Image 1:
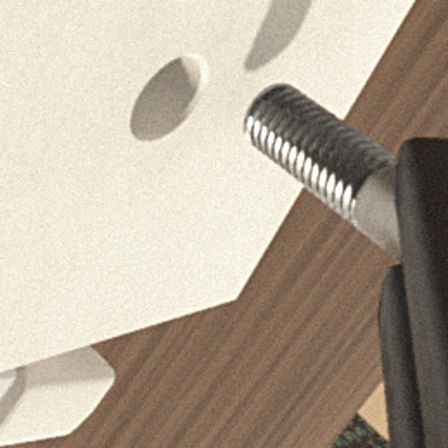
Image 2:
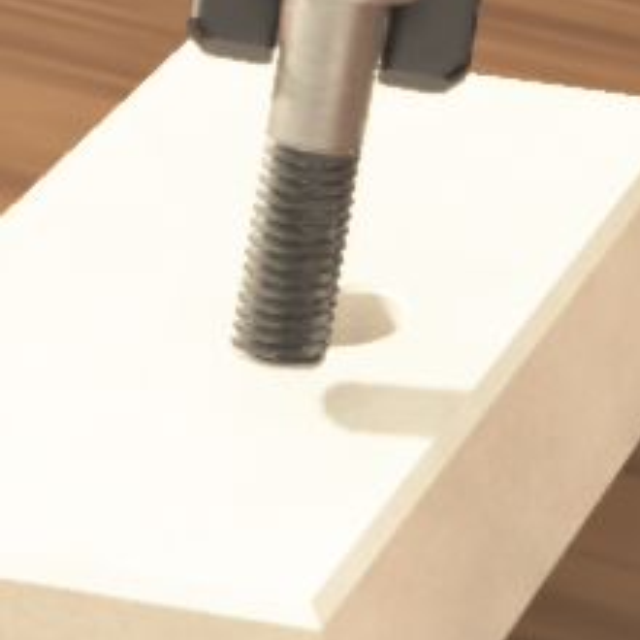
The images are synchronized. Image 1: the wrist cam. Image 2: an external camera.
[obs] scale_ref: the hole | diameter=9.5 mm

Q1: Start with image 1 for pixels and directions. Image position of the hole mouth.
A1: (169, 98)

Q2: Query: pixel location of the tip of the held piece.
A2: (271, 114)

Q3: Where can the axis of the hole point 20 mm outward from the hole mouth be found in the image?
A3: (310, 222)

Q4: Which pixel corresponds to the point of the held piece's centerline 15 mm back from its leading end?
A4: (358, 179)

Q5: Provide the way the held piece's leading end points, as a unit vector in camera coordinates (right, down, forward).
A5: [-0.57, -0.54, 0.62]

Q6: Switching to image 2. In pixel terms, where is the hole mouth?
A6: (348, 315)

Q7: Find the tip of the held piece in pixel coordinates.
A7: (278, 354)

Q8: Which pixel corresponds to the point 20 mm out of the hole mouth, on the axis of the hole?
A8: (324, 106)

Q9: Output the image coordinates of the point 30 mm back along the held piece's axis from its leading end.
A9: (337, 4)

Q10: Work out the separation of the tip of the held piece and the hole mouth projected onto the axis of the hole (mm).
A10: 4 mm

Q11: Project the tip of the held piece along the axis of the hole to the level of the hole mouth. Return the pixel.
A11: (283, 395)

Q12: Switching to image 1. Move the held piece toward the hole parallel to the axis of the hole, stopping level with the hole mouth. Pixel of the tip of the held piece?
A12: (246, 93)

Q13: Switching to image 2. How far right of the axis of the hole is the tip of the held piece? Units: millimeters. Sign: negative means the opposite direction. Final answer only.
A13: -6

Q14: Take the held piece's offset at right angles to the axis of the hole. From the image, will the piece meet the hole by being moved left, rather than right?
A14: No

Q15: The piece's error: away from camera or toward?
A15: Toward the camera.

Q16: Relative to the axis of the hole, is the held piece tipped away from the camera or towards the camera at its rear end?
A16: away

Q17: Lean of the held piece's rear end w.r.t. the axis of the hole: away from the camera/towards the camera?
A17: away

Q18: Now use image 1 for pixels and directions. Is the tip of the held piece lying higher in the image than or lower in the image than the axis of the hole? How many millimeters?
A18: higher, 6 mm

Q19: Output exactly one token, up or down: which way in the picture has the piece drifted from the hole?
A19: up

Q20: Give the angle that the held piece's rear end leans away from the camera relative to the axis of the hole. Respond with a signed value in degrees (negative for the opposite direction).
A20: -18

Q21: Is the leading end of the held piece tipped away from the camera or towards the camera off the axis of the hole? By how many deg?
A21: away, 18 deg
